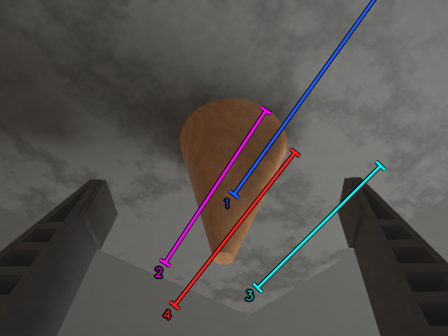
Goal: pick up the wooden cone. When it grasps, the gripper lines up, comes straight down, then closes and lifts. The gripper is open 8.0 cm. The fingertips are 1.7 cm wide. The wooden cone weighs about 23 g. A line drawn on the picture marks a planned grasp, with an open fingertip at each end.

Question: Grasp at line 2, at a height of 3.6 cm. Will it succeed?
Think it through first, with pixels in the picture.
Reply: Open fingertips: (165, 262) and (265, 110)
Way in: clear.
The fingers overlap it by 1.9 cm from their tips.
Width at the pads: 1.9 cm
Once gripped, the pads press on it about 20° from head-on.
Weight: about 23 g
Center of mass: (231, 168), 0.4 cm horizontally from the middle of where it's gripped
The pads can hold that.
Answer: Yes
